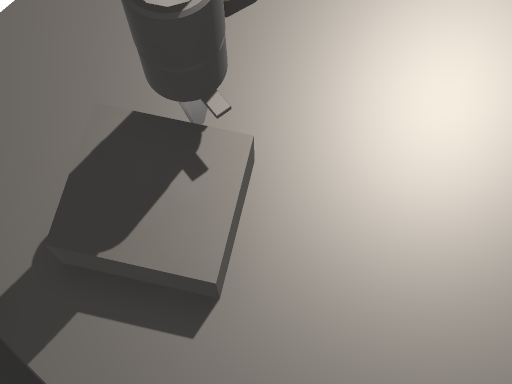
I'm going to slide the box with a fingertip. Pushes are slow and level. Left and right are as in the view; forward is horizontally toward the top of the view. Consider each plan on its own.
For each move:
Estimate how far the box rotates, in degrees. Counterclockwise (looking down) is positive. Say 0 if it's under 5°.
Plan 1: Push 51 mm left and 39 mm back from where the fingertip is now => 20
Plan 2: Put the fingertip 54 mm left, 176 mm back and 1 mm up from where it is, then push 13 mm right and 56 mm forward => 0
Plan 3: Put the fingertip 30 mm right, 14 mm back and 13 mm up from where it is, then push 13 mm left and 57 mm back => -20
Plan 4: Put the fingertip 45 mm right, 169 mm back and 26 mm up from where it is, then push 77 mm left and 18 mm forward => -27
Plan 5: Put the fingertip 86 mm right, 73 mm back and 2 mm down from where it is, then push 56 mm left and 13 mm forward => 11
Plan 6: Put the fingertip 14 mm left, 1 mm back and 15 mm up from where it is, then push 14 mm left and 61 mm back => 0
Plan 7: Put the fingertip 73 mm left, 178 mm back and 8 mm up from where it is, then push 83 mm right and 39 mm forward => 26
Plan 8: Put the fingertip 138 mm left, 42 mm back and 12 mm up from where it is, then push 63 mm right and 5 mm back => -13
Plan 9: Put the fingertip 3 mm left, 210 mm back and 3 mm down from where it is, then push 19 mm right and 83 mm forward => 24
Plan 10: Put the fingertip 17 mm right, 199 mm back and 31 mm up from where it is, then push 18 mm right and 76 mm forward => 26
